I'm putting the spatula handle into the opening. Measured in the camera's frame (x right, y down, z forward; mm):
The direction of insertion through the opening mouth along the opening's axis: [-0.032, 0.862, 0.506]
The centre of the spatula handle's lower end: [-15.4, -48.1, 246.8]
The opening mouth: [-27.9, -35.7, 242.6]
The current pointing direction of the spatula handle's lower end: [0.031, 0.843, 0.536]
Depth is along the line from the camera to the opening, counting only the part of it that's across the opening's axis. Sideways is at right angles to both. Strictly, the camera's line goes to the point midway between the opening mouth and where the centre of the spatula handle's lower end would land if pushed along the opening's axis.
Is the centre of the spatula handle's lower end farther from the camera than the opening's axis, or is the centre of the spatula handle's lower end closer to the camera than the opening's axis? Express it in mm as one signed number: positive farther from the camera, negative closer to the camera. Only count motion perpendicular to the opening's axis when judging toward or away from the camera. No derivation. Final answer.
+9
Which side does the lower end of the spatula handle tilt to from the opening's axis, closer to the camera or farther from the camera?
Farther
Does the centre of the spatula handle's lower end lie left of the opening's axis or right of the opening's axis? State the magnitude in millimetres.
Right, 13 mm
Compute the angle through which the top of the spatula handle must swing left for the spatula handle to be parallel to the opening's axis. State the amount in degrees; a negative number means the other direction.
-4
